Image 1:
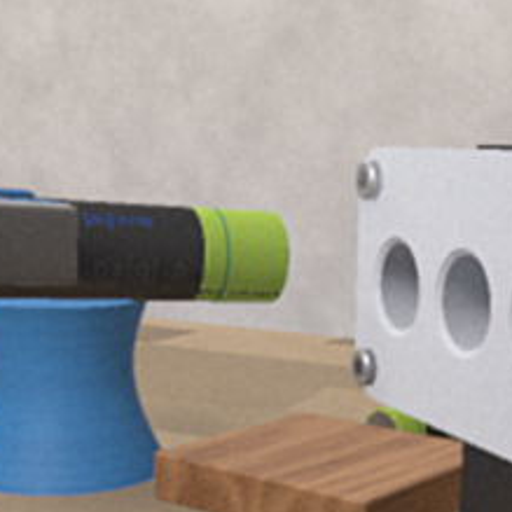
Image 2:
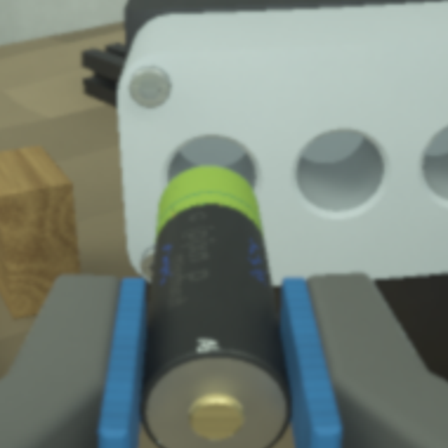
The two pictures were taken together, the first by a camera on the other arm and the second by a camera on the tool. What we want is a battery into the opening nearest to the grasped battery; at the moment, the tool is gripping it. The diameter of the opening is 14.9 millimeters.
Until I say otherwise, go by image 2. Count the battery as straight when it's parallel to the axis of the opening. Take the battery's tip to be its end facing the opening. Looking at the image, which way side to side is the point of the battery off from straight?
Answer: Left
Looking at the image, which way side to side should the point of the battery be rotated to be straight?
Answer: Right
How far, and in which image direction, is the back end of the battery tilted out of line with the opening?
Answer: 2° to the right
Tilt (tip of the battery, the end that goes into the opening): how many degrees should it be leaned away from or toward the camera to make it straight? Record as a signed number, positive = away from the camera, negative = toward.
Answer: -3°
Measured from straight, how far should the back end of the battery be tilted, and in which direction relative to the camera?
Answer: 3°, away from the camera
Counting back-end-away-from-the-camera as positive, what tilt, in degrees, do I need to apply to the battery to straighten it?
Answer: 3 degrees
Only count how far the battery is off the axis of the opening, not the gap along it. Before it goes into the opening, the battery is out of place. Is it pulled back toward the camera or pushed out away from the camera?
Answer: Pulled back
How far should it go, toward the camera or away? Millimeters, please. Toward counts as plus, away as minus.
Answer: -5.2 mm
